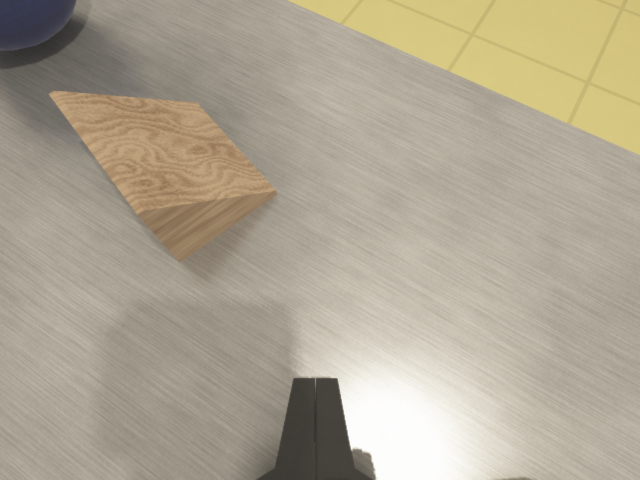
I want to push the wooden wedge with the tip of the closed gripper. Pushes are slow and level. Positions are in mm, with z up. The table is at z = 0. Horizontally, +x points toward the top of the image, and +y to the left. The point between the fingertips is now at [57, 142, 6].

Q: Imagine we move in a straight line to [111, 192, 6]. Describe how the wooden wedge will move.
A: It slides, and turns clockwise by about 15° (seen from above).

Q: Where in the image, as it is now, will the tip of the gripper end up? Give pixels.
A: [171, 227]

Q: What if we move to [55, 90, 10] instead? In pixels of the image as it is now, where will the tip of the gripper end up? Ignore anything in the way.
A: [495, 401]

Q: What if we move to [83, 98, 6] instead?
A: [454, 308]
